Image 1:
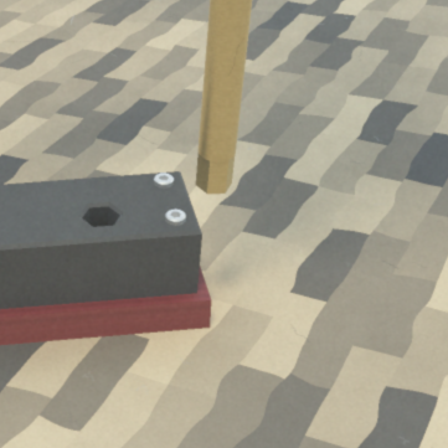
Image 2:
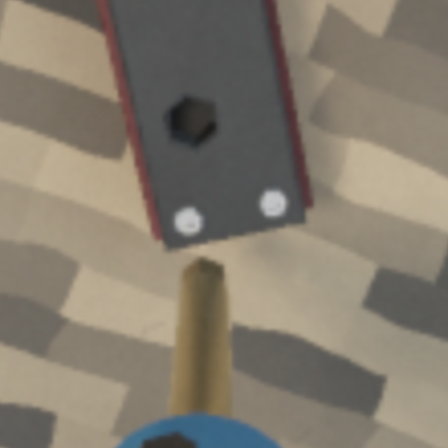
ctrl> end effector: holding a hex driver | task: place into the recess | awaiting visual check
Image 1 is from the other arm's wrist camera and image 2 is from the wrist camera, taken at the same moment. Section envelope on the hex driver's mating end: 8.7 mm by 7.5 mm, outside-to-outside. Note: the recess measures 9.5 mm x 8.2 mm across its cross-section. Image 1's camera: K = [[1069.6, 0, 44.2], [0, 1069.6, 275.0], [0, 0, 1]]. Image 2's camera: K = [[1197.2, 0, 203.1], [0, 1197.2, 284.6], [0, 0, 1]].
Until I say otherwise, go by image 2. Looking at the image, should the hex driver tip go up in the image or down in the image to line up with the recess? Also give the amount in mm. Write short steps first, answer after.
Leading end at (204, 277), recess at (191, 122)
Gap along the axis ≈ 8.4 mm
Pushed straight in, it lands at (203, 263)
Its miss has a component of 140.9 px down in the image
Scale that way ≈ 5.34 px/mm
Offset = 140.9 / 5.34 = 26.4 mm
So: up, 26.4 mm

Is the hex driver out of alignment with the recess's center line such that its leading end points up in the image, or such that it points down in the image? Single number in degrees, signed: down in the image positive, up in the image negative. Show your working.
Leading end at (204, 277)
50 mm back along its center line: (201, 392)
If it were straight, that would be at (213, 392)
The difference has a component of 0.0 px down in the image
At about 6.58 px/mm, that's 0.0 / 6.58 = 0.0 mm
Its back end leans asin(0.0 / 50) = 0° that way
So: 0

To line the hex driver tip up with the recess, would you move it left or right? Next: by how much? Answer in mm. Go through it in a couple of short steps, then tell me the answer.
Leading end at (204, 277), recess at (191, 122)
Gap along the axis ≈ 8.4 mm
Pushed straight in, it lands at (203, 263)
Its miss has a component of 11.7 px right
Scale that way ≈ 5.5 px/mm
Offset = 11.7 / 5.5 = 2.1 mm
So: left, 2.1 mm
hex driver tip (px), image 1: (213, 185)
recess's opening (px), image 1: (101, 214)
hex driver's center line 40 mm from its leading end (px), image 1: (227, 33)
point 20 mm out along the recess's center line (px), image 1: (102, 144)
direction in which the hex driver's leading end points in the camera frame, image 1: [0.03, 0.75, 0.66]
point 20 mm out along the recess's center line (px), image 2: (193, 146)
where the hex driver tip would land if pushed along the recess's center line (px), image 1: (210, 214)

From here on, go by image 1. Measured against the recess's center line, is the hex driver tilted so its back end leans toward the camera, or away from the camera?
toward
